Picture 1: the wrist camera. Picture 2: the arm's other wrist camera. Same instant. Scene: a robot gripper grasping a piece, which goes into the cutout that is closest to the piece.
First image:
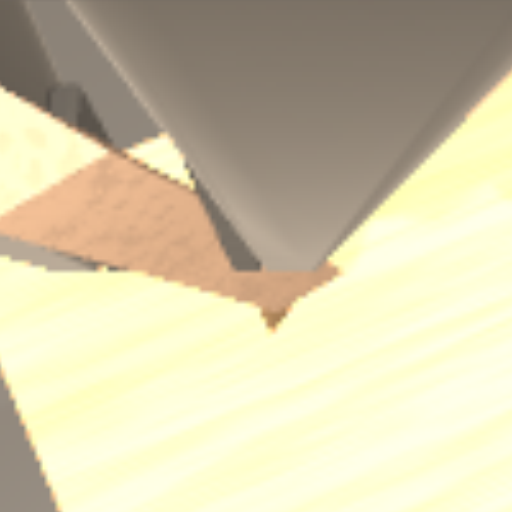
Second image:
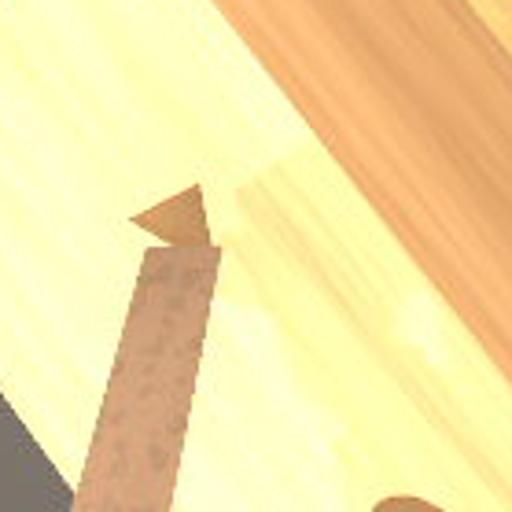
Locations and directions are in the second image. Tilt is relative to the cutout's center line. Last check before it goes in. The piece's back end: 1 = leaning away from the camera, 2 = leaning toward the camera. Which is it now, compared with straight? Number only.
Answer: 2
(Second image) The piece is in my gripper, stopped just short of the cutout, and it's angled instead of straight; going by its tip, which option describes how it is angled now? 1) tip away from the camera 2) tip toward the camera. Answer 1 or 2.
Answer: 1
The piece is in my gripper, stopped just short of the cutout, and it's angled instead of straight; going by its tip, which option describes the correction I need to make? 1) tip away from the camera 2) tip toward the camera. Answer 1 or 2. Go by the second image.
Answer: 2
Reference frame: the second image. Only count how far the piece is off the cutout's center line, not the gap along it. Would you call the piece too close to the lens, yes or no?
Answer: No
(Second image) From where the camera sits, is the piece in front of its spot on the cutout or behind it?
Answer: behind
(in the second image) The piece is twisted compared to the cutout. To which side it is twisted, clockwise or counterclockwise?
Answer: Clockwise
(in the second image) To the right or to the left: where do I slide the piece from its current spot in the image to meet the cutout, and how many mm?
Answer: To the left, 2 mm
